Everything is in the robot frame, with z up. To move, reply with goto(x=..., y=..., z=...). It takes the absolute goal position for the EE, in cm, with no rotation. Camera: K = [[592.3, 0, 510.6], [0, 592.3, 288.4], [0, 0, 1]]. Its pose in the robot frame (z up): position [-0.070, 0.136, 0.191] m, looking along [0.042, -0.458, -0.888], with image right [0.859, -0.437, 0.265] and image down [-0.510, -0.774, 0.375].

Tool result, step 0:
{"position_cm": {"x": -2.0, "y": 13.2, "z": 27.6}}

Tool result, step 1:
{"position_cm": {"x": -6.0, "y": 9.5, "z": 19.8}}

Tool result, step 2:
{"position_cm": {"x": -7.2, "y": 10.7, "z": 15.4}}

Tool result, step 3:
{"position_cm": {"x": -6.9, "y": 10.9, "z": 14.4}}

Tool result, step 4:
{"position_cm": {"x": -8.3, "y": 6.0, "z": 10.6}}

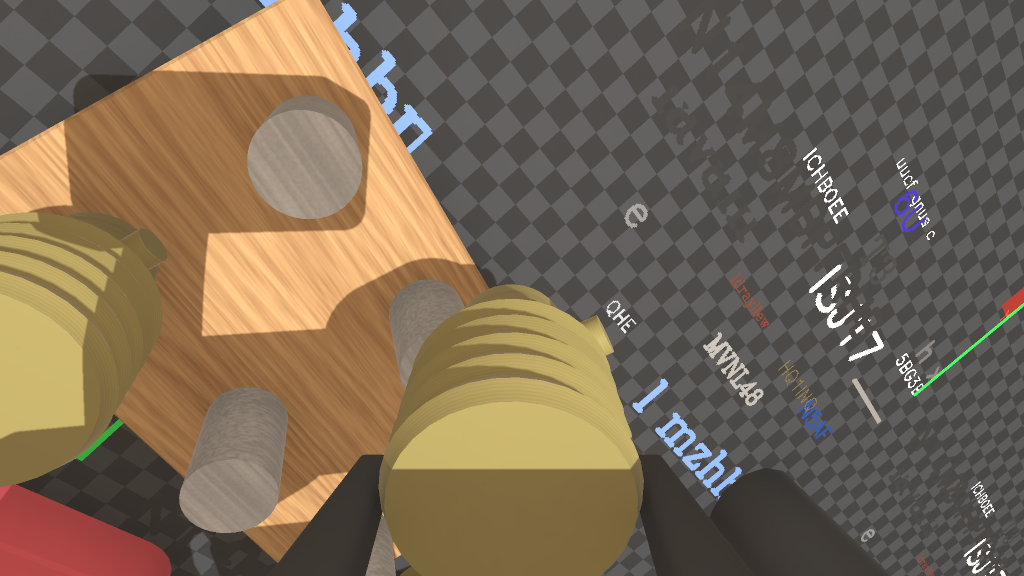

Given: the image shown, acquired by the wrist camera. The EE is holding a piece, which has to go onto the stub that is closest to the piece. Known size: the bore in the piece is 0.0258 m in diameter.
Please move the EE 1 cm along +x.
goto(x=-7.3, y=6.0, z=10.6)

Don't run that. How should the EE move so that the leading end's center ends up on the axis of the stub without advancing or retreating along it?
goto(x=-10.4, y=5.9, z=10.6)
